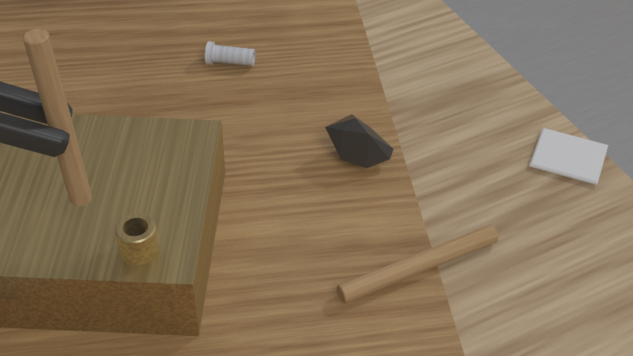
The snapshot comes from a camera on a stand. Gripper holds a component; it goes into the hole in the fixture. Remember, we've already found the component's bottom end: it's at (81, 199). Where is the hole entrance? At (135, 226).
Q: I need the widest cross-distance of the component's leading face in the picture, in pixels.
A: 23 px
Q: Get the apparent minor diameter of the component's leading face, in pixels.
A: 15 px
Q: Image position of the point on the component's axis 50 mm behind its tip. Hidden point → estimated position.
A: (40, 51)
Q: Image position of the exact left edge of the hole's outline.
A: (122, 229)
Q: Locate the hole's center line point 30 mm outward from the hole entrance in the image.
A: (121, 145)
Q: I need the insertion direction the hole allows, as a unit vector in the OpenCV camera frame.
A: [-0.03, 0.71, 0.70]
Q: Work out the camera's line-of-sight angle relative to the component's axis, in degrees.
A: 46°
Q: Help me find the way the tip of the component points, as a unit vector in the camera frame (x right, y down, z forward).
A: [0.01, 0.71, 0.71]
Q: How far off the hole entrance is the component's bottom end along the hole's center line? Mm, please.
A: 5 mm
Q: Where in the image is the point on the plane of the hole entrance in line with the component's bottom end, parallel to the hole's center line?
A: (83, 211)
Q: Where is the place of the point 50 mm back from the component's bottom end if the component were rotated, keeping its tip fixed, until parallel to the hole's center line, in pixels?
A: (48, 51)
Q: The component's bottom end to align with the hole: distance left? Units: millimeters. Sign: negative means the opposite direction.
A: -13
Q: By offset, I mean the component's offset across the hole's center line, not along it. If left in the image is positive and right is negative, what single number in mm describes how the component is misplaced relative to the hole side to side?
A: +13 mm
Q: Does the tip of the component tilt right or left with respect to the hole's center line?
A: right
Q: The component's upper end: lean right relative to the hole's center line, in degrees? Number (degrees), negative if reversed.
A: -2
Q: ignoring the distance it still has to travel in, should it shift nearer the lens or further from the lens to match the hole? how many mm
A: nearer the lens, 9 mm
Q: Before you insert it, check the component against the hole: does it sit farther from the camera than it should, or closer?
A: Farther
